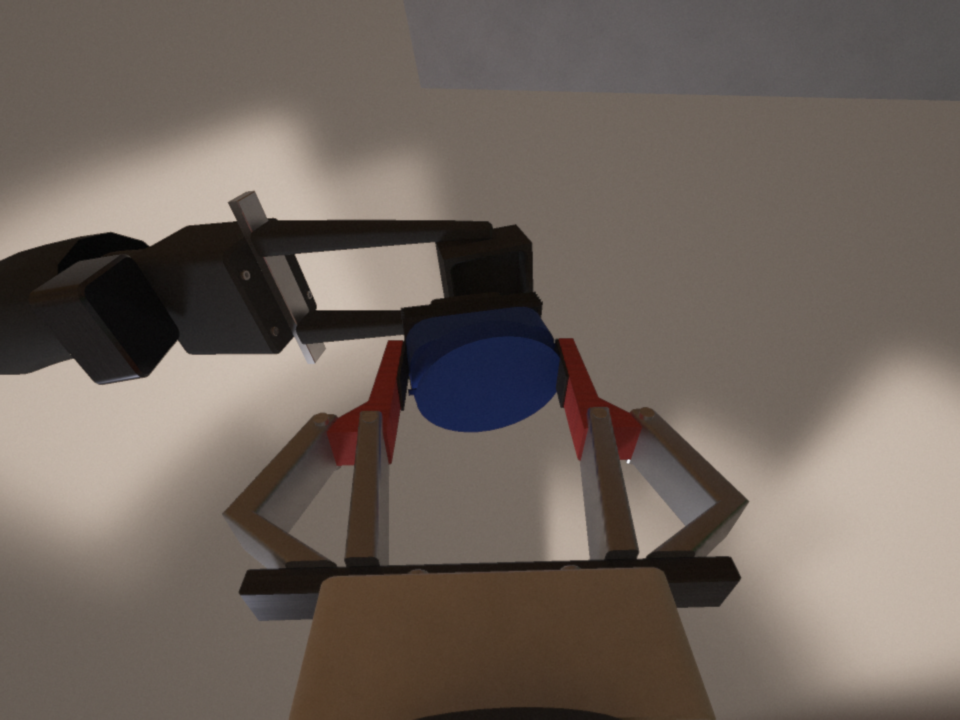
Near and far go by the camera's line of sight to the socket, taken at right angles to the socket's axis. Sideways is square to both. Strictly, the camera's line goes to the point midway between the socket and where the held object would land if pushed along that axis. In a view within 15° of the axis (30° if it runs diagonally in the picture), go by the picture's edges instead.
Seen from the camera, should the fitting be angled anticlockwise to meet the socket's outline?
Yes
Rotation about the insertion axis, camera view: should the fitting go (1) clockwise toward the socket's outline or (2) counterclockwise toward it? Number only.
2
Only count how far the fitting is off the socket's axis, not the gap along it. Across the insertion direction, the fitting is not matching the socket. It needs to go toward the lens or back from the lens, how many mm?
Toward the lens, 4.7 mm.
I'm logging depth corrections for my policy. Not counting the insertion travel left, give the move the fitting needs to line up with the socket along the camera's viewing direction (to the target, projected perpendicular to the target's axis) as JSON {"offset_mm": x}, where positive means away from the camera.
{"offset_mm": -4.7}
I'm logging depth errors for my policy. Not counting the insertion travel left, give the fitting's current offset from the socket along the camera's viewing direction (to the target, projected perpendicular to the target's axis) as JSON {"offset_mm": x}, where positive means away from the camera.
{"offset_mm": 4.7}
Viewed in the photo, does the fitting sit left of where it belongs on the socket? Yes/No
Yes
